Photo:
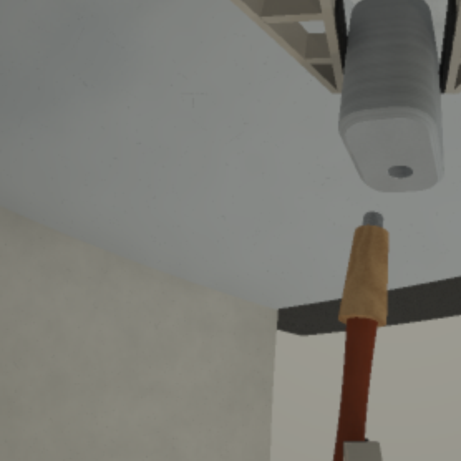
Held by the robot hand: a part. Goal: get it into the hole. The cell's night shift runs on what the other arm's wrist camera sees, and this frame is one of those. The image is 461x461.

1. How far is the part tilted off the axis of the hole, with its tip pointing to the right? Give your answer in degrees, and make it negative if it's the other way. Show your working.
Tip at [373, 215]
50 mm back along its center line: [354, 397]
If it were straight, that would be at [367, 398]
The difference has a component of 12.5 px to the left
At about 4.08 px/mm, that's 12.5 / 4.08 = 3.1 mm
Its tail end leans asin(3.1 / 50) = 4° that way, so its tip points to the right
Answer: 4
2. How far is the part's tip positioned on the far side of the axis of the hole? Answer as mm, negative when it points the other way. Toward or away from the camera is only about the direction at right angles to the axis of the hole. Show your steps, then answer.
Tip at [373, 215], hole at [400, 172]
Gap along the axis ≈ 1.5 mm
Pushed straight in, it lands at [373, 211]
Its miss has a component of 39.6 px further from the camera
Scale that way ≈ 1.79 px/mm
Offset = 39.6 / 1.79 = 22.1 mm
Answer: 22.1
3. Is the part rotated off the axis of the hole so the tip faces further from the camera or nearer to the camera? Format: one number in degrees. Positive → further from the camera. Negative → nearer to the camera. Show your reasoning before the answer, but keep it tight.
If it were straight, the part would be seen about 65° from end-on
It's seen about 63° from end-on
Its tail end leans 65 - 63 = 2° nearer to the camera, so its tip points further from the camera
Answer: 2
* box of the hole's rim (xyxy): [387, 165, 412, 178]
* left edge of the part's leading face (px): [364, 215]
